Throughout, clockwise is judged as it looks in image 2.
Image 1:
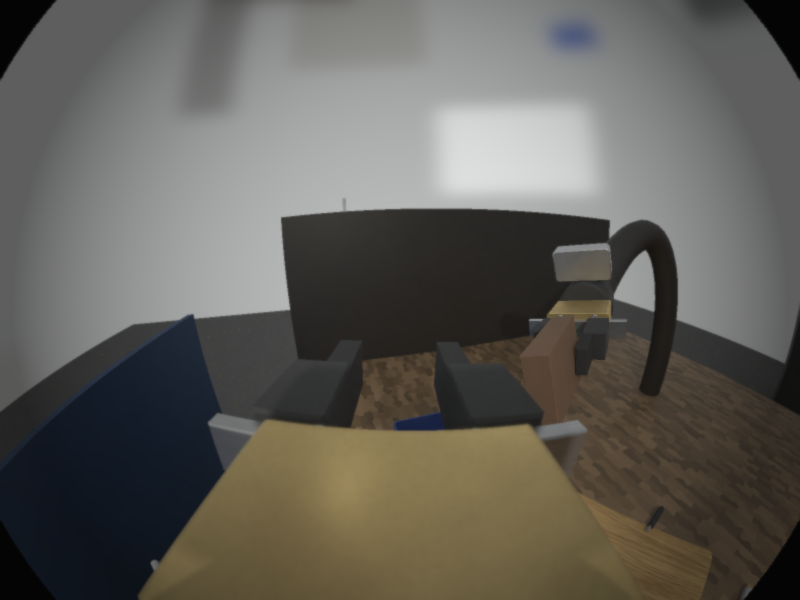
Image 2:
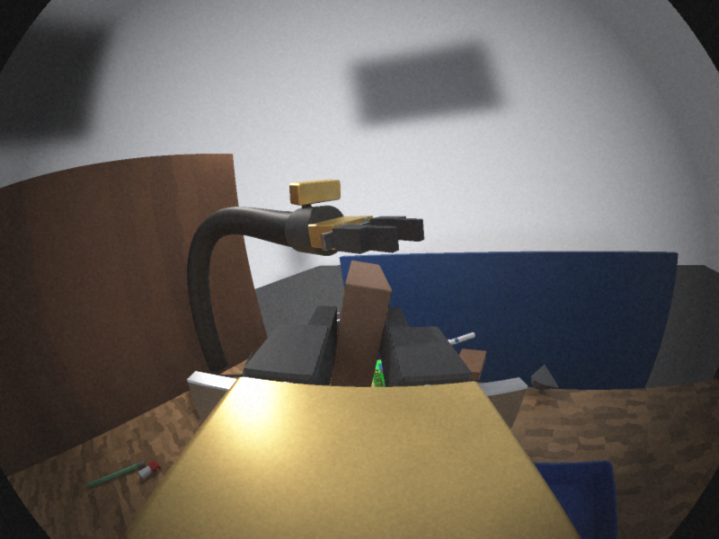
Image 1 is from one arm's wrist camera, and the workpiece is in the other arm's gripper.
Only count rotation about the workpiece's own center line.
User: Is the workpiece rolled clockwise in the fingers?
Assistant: Yes
